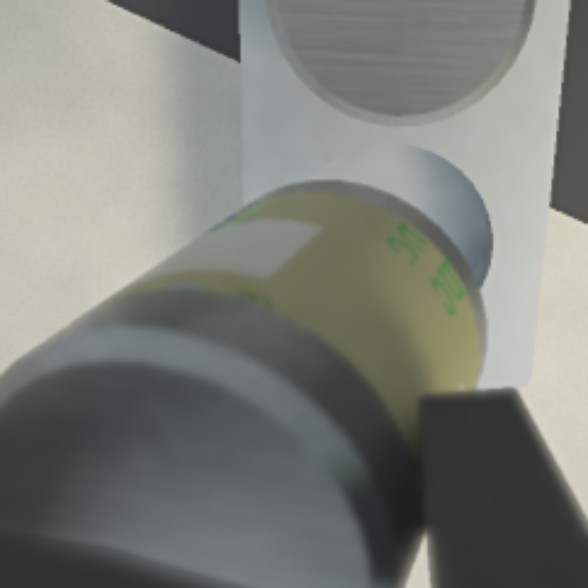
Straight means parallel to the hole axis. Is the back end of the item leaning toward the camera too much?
No
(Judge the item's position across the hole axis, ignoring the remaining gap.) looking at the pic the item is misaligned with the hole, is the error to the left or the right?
to the left
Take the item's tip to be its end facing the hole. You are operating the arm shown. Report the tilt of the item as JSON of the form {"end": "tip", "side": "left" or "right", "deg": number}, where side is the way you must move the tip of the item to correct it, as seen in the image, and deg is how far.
{"end": "tip", "side": "left", "deg": 13}
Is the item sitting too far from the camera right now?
No
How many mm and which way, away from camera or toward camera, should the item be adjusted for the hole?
8.1 mm away from the camera.
